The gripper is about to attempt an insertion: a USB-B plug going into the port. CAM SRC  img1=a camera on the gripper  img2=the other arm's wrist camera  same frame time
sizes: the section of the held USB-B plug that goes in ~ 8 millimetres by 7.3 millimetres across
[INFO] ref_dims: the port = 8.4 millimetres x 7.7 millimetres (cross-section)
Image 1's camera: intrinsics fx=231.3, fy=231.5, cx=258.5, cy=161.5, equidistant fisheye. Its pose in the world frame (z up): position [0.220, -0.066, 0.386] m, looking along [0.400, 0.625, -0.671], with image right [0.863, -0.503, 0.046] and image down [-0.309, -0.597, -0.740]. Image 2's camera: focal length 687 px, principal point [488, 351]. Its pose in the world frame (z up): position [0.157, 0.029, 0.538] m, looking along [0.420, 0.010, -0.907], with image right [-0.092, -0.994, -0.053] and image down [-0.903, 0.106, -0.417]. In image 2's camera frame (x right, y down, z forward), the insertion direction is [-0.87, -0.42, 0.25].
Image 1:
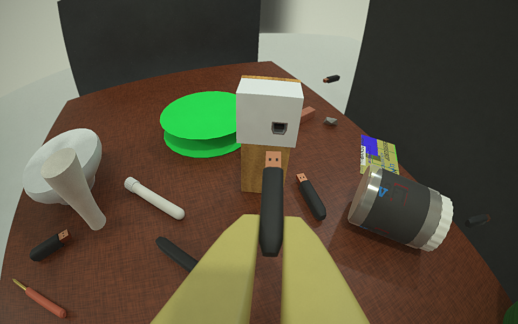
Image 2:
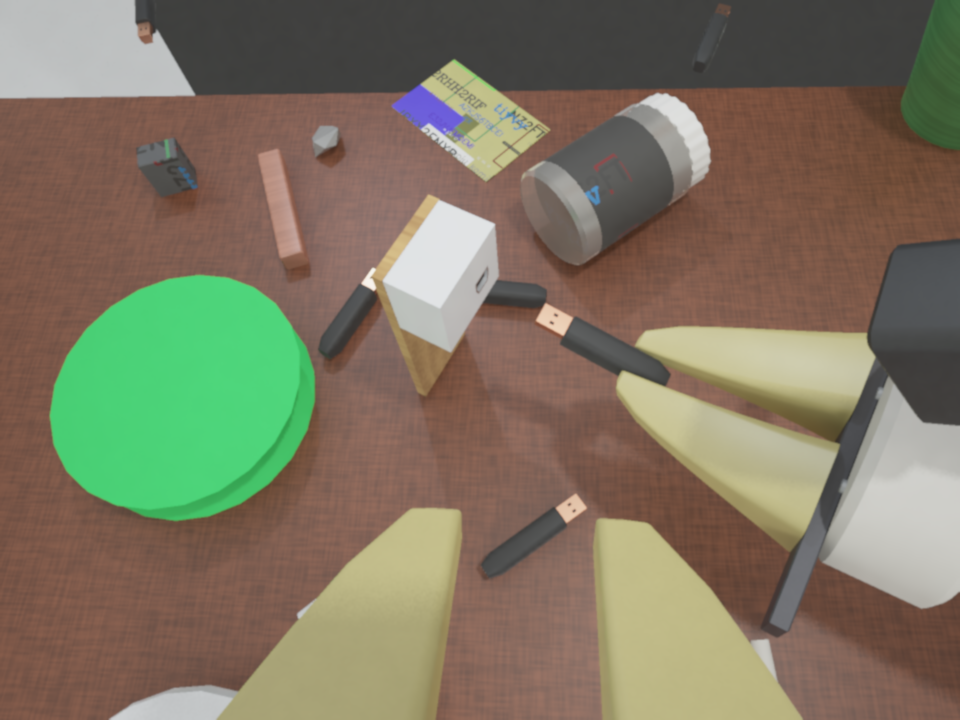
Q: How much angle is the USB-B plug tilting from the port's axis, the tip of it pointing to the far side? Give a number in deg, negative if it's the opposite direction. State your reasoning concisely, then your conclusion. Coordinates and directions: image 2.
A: If it were straight, the USB-B plug would be seen about 78° from end-on
It's seen about 89° from end-on
Its tail end leans 89 - 78 = 11° to the far side, so its tip points to the near side
Answer: -11

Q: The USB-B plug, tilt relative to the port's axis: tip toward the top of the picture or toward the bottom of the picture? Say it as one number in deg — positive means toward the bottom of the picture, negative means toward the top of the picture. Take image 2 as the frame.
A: -4
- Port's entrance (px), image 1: [279, 128]
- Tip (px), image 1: [273, 155]
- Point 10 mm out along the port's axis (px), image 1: [279, 137]
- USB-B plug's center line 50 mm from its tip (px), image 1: [270, 246]
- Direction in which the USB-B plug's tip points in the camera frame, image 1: [0.06, -0.80, 0.60]
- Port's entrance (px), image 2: [482, 281]
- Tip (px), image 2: [539, 315]
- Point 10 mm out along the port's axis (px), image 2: [504, 291]
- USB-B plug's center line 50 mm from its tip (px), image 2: [655, 377]
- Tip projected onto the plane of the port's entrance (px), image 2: [478, 287]
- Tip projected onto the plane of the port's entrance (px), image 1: [274, 128]
